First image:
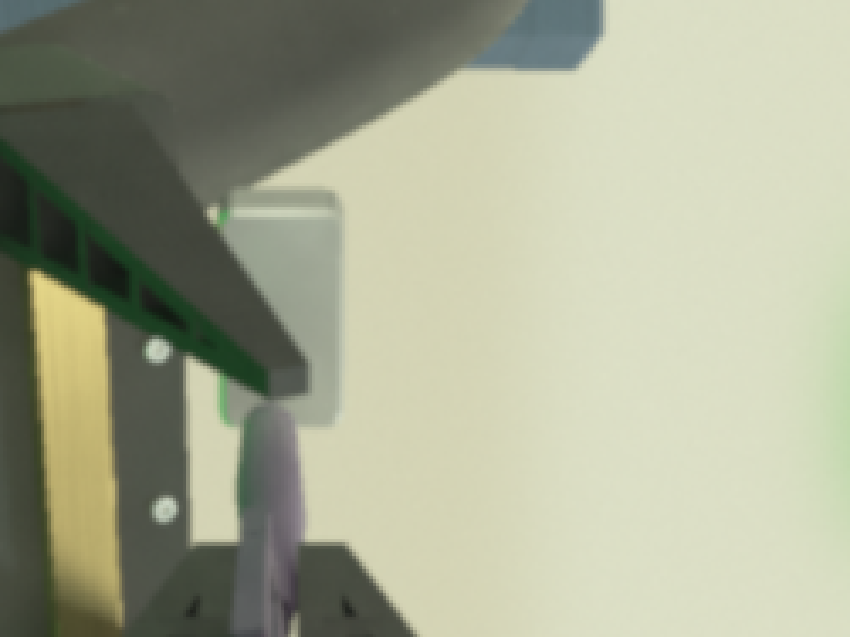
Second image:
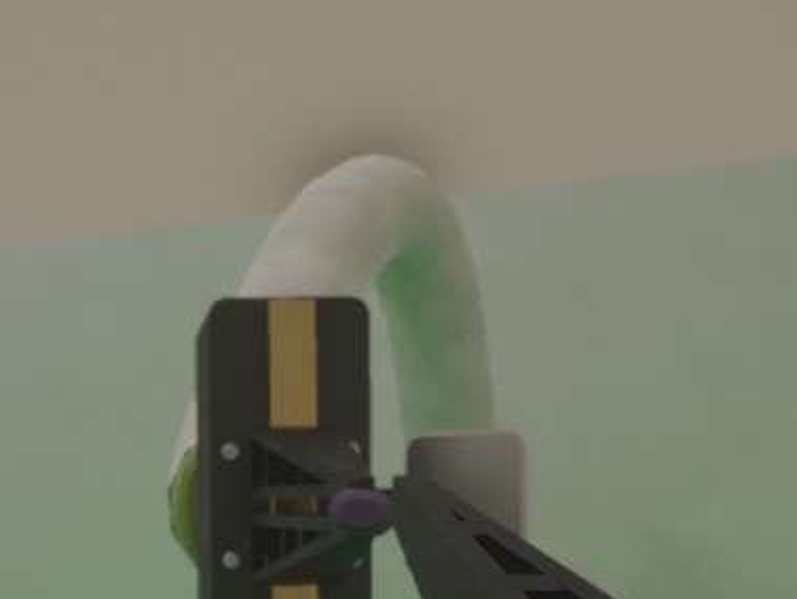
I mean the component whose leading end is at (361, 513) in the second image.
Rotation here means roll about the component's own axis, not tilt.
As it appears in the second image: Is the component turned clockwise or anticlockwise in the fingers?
clockwise
